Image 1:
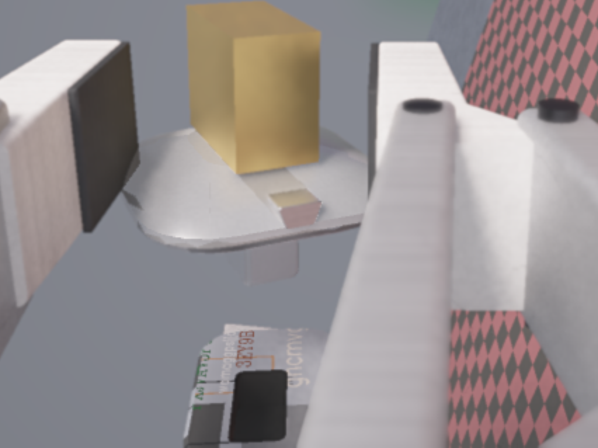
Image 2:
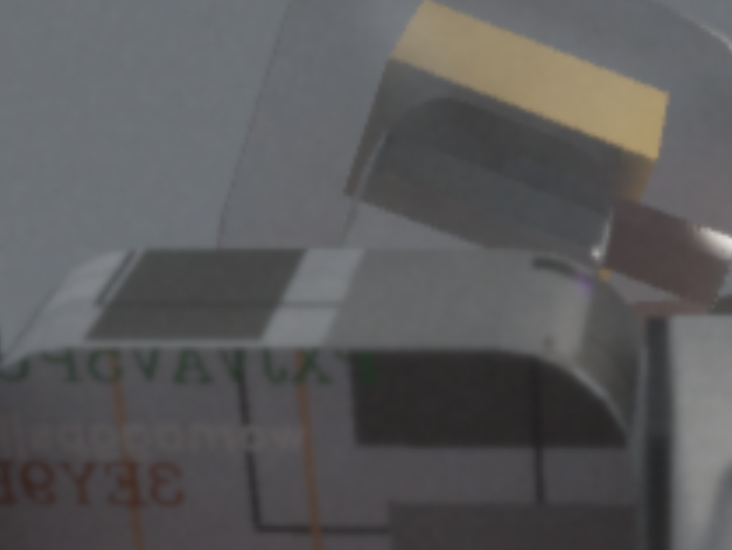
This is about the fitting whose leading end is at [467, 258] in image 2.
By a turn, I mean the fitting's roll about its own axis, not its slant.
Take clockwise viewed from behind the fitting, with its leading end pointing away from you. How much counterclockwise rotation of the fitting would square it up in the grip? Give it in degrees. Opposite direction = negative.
-27

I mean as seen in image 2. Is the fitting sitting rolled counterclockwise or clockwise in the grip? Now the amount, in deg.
Clockwise, 27°
